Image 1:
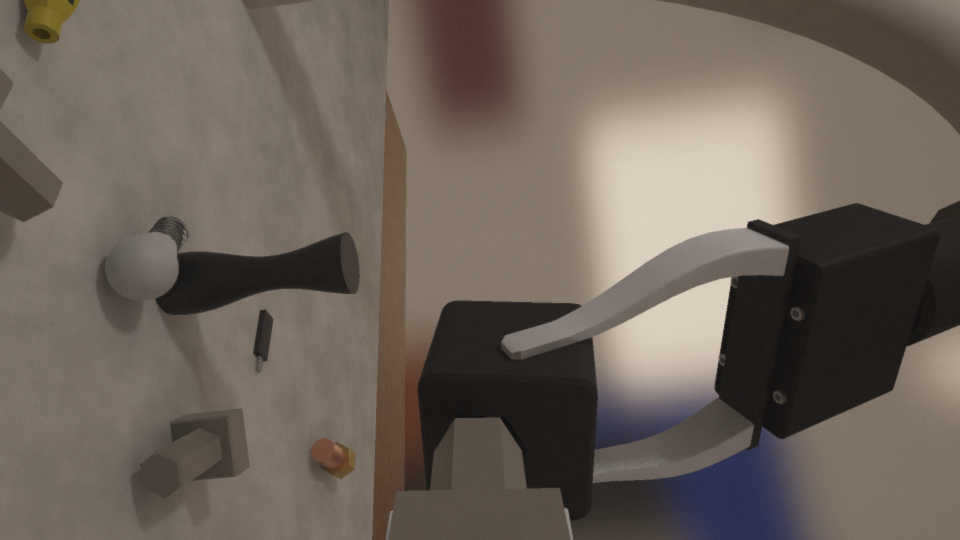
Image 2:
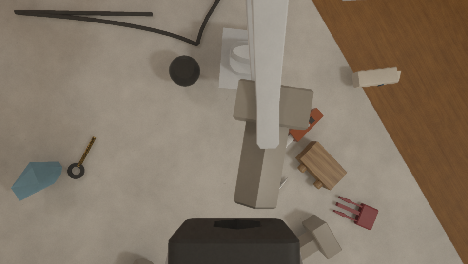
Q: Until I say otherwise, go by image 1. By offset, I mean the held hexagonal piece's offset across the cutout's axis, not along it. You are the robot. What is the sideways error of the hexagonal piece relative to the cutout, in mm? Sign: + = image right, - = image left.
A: -1 mm

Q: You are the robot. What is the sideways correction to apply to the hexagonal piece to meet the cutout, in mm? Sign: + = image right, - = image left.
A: +1 mm

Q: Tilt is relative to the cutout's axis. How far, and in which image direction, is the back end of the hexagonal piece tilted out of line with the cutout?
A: 6° to the right

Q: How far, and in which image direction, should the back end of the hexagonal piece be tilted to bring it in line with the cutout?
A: 6° to the left

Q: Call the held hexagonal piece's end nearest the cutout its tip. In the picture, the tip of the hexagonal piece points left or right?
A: left

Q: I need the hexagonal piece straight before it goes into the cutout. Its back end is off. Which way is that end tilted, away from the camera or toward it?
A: Toward the camera.

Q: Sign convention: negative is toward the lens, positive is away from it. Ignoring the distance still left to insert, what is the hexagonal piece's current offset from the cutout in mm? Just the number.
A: -8

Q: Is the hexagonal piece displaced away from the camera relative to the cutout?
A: No

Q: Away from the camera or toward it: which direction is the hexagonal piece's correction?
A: Away from the camera.
